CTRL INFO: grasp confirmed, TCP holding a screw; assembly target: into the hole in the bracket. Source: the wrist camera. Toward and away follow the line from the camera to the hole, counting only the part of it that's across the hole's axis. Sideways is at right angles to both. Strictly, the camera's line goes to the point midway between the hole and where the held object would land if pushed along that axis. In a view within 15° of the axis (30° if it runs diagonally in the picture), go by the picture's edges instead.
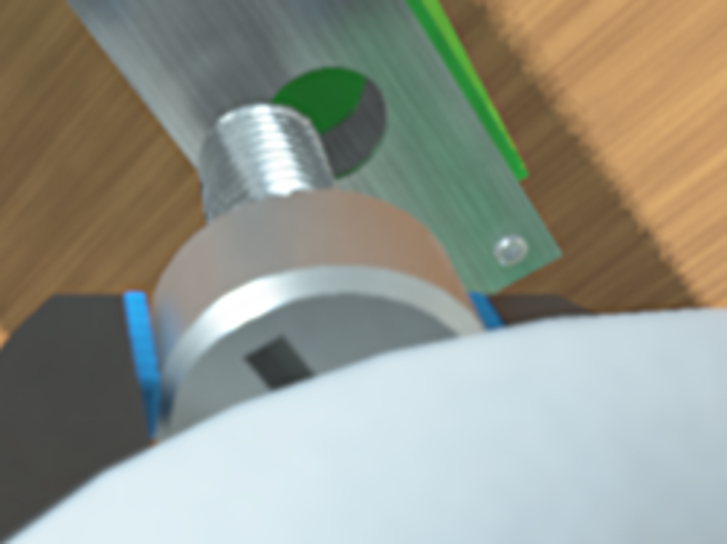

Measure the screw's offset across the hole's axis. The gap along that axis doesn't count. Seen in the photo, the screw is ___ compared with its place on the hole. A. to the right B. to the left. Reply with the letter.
B
